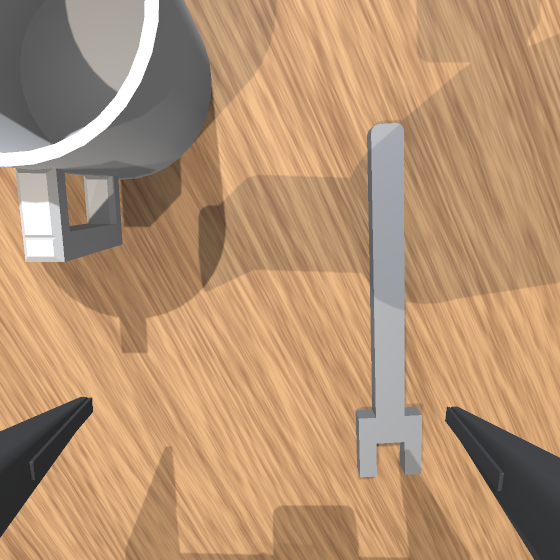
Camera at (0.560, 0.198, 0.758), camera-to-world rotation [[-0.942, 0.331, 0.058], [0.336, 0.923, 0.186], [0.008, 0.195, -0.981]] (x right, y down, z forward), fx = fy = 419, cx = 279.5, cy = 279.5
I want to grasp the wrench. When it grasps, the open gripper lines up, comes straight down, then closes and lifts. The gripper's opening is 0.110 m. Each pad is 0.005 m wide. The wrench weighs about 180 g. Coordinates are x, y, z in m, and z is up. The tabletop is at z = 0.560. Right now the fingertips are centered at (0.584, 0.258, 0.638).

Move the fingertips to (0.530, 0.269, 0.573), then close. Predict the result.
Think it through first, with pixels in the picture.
Open fingertips: (271, 317) and (509, 324)
Their height above the table: 0.013 m
Way in: clear.
Between the pads: nothing. They close 0.005 m short of it.
Answer: The fingers miss it, and close on air.
